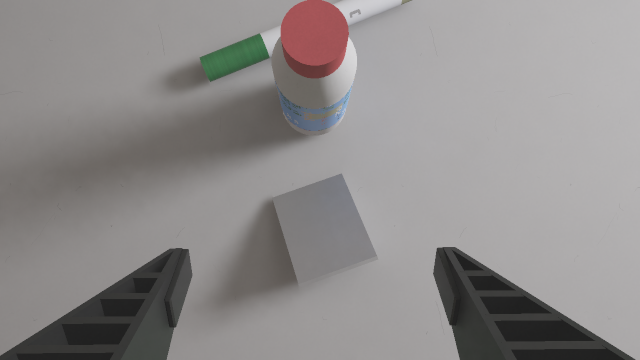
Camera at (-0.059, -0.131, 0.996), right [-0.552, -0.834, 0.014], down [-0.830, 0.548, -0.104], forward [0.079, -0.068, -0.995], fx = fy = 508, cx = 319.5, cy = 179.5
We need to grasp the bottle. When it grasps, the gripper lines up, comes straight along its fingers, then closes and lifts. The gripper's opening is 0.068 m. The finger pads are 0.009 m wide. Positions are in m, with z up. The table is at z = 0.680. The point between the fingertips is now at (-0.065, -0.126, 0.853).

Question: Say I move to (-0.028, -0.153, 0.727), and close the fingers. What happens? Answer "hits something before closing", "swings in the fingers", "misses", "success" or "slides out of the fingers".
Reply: misses

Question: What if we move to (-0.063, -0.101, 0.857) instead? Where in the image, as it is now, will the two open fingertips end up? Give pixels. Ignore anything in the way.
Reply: (101, 310) and (357, 309)

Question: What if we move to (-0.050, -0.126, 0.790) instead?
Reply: (208, 222) and (377, 221)
